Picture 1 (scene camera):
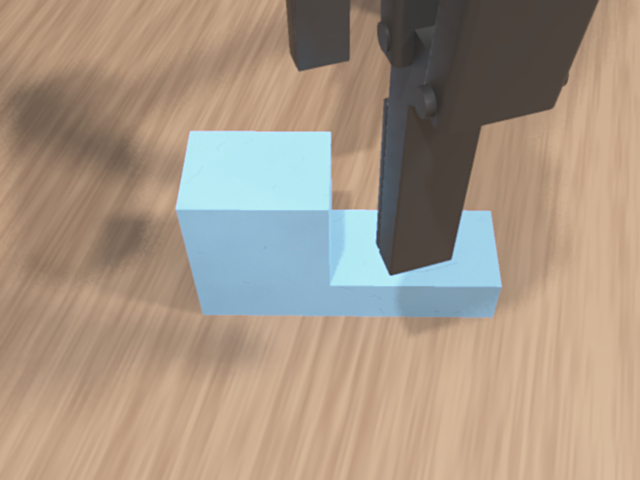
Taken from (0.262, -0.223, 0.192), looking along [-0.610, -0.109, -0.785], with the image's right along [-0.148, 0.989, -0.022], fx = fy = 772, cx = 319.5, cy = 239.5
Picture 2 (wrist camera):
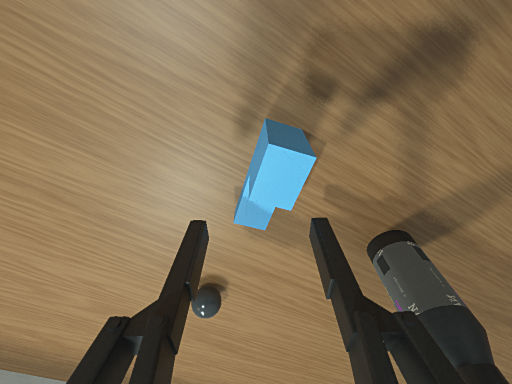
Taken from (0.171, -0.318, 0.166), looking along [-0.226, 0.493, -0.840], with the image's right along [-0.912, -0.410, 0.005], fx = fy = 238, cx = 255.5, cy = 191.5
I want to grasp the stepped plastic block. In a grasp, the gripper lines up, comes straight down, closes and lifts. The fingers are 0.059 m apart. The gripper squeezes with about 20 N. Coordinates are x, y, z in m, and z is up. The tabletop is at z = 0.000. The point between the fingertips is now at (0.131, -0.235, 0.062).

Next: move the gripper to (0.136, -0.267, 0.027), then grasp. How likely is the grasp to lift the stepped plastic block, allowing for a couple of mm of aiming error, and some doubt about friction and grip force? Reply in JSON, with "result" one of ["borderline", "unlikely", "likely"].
{"result": "likely"}

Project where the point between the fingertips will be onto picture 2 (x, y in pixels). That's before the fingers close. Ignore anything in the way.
(271, 154)

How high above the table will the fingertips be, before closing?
0.027 m
